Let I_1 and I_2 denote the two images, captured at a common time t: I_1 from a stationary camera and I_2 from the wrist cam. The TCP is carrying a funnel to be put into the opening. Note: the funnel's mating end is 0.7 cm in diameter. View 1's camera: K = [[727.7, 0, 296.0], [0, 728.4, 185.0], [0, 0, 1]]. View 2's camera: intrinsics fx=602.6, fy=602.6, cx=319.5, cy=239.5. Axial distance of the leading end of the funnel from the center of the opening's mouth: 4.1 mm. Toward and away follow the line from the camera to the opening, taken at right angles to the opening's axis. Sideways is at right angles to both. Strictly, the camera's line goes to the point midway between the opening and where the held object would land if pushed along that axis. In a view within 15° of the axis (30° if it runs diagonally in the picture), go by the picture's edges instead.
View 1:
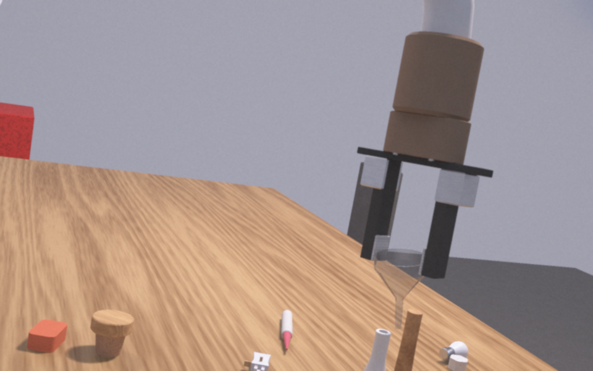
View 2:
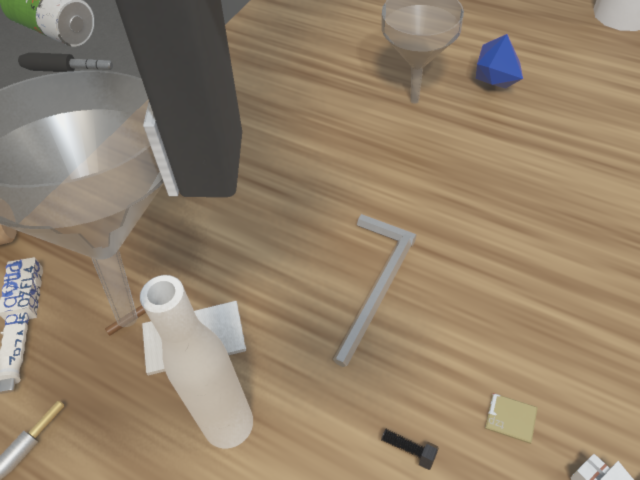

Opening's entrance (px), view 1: (383, 331)
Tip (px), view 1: (398, 327)
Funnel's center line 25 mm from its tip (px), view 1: (399, 300)
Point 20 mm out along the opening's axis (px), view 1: (388, 309)
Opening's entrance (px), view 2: (161, 292)
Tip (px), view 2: (127, 319)
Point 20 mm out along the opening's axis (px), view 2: (141, 254)
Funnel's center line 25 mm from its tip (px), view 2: (105, 255)
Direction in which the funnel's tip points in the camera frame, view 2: [0.00, 0.73, 0.68]
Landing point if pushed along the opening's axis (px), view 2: (131, 326)
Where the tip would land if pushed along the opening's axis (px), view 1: (397, 332)
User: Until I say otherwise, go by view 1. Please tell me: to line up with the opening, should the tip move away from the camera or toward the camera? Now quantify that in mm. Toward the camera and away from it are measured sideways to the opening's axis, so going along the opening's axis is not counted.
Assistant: 6.2 mm toward
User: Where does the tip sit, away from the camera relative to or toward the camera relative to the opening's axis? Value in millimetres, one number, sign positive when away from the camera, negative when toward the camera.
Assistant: 6.2
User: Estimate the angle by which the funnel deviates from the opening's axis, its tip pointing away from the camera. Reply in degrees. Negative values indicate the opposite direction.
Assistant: 8
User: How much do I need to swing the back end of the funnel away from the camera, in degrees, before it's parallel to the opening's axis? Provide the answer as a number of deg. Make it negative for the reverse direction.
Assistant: 8
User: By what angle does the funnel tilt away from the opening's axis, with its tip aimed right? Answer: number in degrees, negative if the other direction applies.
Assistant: 8
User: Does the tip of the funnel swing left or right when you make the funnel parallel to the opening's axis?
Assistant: Left
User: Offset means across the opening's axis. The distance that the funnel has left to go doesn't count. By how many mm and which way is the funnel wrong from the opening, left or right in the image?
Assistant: 11.3 mm right
